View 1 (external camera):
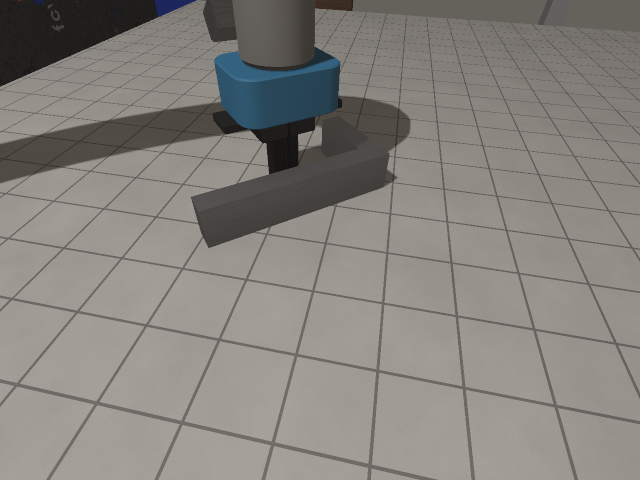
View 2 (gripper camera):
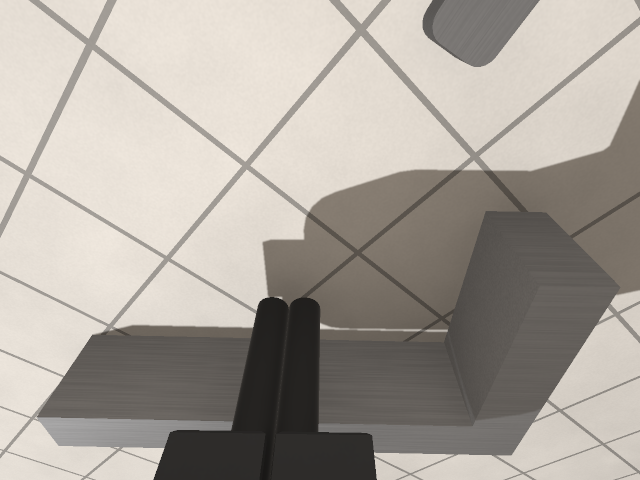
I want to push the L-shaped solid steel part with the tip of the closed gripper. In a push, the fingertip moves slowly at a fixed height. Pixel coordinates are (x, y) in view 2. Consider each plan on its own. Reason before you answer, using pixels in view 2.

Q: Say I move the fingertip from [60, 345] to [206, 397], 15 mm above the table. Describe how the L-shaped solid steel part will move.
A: Center of mass: [341, 374]
Looking along the push, its line passes 41 mm right of the center of mass.
Pushing on the right turns it counterclockwise.
Answer: It slides, and turns counterclockwise by about 15° (seen from above).

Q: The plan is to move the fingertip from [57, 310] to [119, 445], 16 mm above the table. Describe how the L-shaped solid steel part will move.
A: Center of mass: [341, 374]
Looking along the push, its line passes 86 mm right of the center of mass.
Pushing on the right turns it counterclockwise.
Answer: It slides, and turns counterclockwise by about 25° (seen from above).

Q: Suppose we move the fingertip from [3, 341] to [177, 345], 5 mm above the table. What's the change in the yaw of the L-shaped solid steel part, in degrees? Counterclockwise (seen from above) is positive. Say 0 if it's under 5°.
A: Center of mass: [341, 374]
Looking along the push, its line passes 1 mm right of the center of mass.
That leaves almost no lever to turn it.
Answer: 0

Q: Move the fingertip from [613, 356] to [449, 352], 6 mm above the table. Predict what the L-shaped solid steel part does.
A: Center of mass: [341, 374]
The line of the push goes through the center of mass.
That leaves almost no lever to turn it.
Answer: It slides along with almost no turn.

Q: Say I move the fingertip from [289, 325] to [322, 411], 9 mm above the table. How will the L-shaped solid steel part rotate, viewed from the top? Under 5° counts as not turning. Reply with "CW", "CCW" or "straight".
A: Center of mass: [341, 374]
Looking along the push, its line passes 14 mm right of the center of mass.
Pushing on the right turns it counterclockwise.
Answer: CCW
